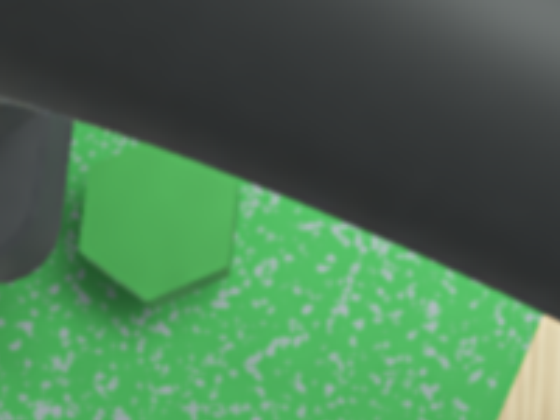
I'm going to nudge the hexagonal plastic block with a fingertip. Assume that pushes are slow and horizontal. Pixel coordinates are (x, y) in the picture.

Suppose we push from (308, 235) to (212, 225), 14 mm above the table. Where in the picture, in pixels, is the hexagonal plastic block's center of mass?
(161, 221)

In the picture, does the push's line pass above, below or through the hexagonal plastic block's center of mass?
Through it

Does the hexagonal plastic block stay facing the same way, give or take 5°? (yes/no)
yes
